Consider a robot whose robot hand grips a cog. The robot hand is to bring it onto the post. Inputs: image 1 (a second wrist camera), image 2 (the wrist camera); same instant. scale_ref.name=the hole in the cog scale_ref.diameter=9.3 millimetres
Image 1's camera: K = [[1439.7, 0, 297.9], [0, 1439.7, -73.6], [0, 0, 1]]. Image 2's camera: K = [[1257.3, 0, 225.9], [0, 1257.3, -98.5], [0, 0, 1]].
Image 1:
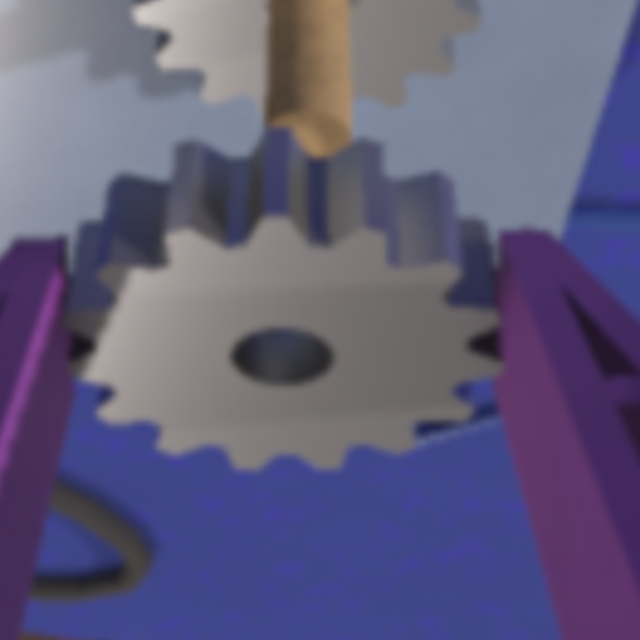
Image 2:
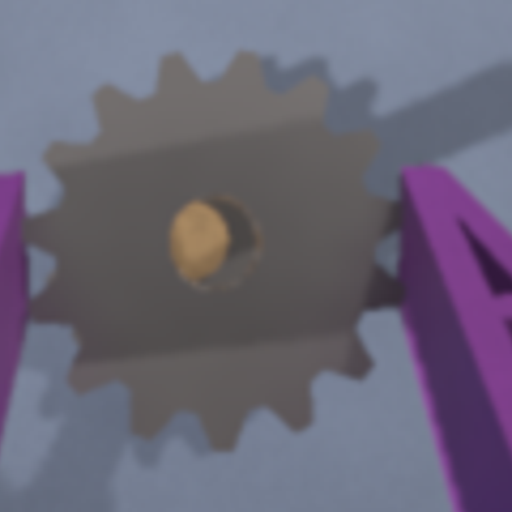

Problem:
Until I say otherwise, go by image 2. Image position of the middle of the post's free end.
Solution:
(190, 240)

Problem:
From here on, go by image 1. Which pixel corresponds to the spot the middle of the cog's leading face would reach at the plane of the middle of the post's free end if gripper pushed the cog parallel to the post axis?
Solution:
(286, 140)

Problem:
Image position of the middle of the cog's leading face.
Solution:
(284, 267)

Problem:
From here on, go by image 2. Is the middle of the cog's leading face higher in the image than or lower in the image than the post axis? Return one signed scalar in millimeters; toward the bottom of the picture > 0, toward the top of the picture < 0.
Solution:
0.0

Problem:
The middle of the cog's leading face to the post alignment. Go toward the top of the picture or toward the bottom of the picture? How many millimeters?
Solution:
0.0 mm

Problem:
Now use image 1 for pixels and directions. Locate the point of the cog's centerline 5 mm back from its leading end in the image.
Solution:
(283, 312)

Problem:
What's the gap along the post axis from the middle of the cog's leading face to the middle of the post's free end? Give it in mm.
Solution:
15.6 mm

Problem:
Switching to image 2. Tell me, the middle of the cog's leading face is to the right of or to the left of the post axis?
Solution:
right

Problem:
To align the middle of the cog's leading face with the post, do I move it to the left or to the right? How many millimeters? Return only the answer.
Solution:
left, 2.2 mm

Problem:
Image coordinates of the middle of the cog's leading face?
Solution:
(212, 241)

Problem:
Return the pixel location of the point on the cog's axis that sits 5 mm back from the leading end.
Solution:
(214, 242)

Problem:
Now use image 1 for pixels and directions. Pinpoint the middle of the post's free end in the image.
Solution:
(307, 140)

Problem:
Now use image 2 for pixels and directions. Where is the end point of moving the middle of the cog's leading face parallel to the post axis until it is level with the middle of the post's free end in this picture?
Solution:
(208, 241)

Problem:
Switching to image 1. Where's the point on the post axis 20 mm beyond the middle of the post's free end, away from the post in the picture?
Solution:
(307, 308)

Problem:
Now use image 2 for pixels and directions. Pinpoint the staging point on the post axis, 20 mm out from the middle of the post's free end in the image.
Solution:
(193, 241)
